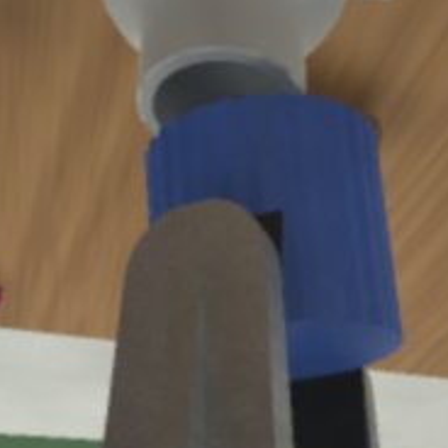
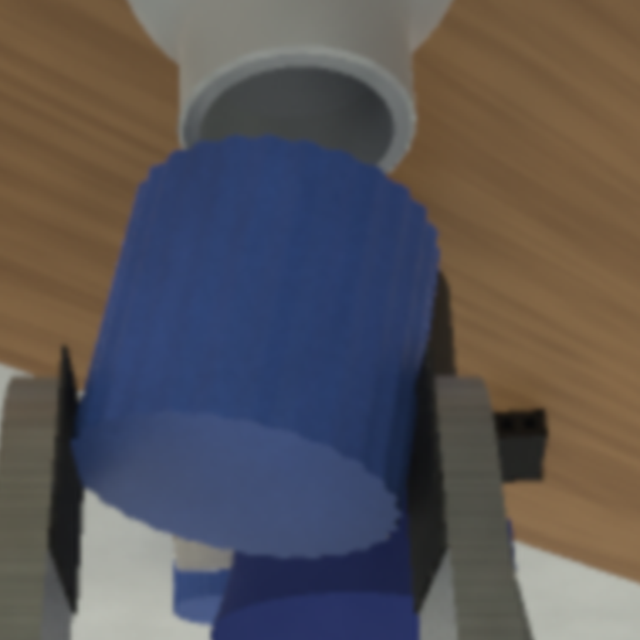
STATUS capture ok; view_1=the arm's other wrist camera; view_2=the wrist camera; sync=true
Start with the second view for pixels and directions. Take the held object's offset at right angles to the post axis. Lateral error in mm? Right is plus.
-1.4 mm
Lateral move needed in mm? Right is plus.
1.4 mm
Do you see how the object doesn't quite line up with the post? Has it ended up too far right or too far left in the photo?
It's ended up too far left.
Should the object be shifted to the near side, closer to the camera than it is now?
Yes
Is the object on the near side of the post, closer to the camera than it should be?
No
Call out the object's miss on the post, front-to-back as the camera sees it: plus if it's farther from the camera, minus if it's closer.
+5.4 mm
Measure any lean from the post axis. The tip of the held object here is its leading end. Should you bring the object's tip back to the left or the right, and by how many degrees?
The left, 11°
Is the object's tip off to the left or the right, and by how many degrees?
The right, 11°
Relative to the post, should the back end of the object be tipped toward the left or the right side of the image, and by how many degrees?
Toward the right side, 11 degrees
